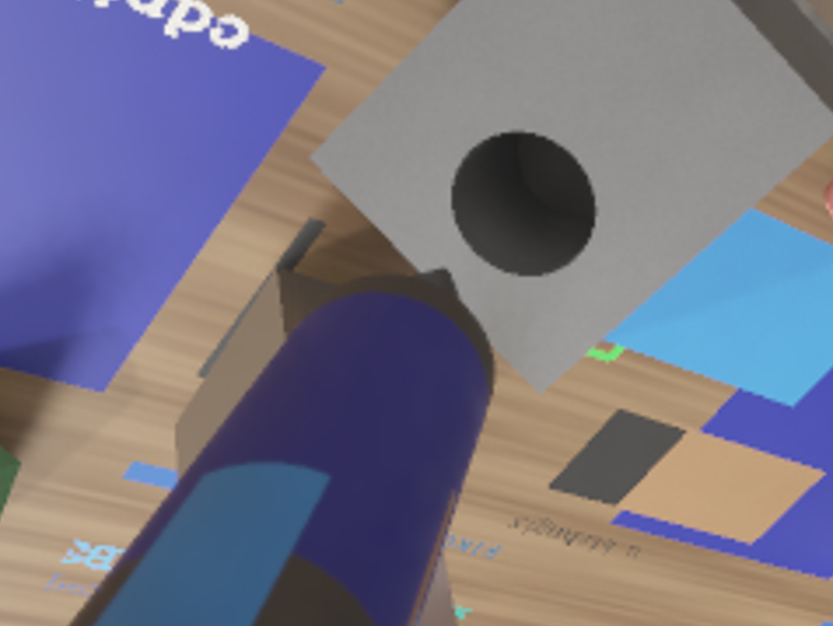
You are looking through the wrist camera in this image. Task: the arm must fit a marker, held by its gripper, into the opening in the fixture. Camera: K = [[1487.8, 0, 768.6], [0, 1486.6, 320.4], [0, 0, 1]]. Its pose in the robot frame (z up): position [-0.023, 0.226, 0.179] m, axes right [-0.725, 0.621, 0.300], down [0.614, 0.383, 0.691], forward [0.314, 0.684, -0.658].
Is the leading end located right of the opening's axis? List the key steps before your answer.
Leading end at [442, 275], opening at [523, 205]
Gap along the axis ≈ 41.9 mm
Pushed straight in, it lands at [546, 188]
Its miss has a component of 24.4 px right
Scale that way ≈ 7.0 px/mm
Offset = 24.4 / 7.0 = 3.5 mm
So: Yes
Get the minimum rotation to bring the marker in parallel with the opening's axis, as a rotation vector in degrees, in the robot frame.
[7, 7, 5]
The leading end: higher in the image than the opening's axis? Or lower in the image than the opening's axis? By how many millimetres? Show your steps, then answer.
Leading end at [442, 275], opening at [523, 205]
Gap along the axis ≈ 41.9 mm
Pushed straight in, it lands at [546, 188]
Its miss has a component of 17.9 px up in the image
Scale that way ≈ 7.02 px/mm
Offset = 17.9 / 7.02 = 2.5 mm
So: Higher, 2.5 mm
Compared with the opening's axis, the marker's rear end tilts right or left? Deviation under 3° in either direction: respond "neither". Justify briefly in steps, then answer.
Leading end at [442, 275]
50 mm back along its center line: [349, 454]
If it were straight, that would be at [229, 456]
The difference has a component of 114.7 px right
At about 11.85 px/mm, that's 114.7 / 11.85 = 9.7 mm
Its rear end leans asin(9.7 / 50) = 11° that way, so its leading end points left
So: Right
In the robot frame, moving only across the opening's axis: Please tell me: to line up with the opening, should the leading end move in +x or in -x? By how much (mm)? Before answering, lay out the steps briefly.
Move right ≈ -3.5 mm, along [-0.73, 0.54, 0.41]
Move down in the image ≈ 2.6 mm, along [0.68, 0.58, 0.44]
x: -3.5 × -0.73 + 2.6 × 0.68 = 4.3 mm
So: +x, 4.3 mm
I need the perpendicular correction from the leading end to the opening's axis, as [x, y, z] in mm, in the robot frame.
[4.3, -0.4, -0.3]
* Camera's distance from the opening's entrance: 21.0 cm
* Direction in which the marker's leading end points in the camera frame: [-0.06, -0.32, 0.95]
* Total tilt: 11°
